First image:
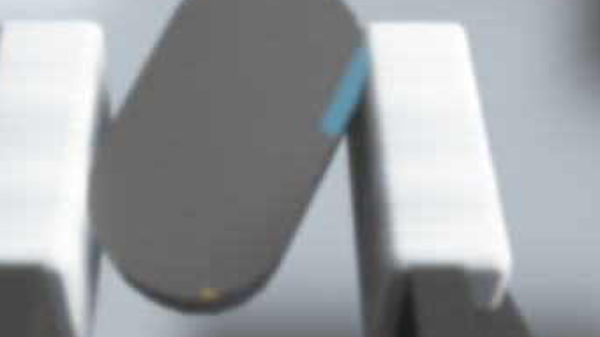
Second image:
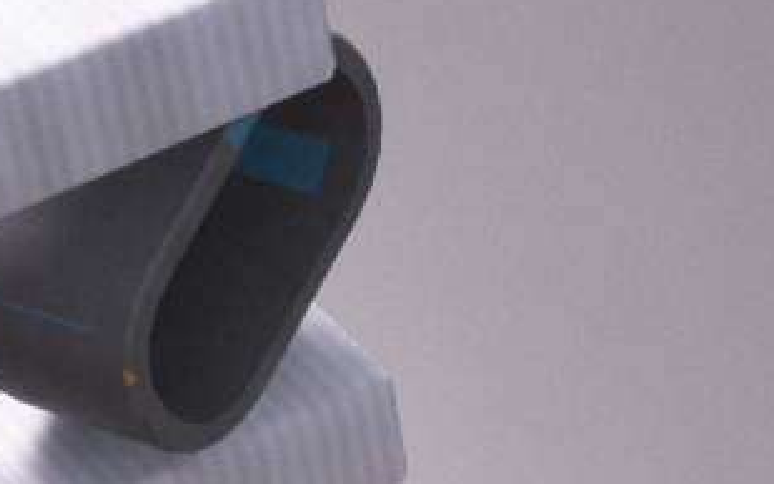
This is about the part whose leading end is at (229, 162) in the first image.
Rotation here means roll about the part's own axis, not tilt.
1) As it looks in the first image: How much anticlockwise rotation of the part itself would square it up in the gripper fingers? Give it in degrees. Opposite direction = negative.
26

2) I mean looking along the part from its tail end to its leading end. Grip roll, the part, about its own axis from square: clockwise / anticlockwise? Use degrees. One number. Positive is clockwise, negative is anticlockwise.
26

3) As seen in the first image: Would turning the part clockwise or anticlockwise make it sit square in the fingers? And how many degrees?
Anticlockwise, 26°
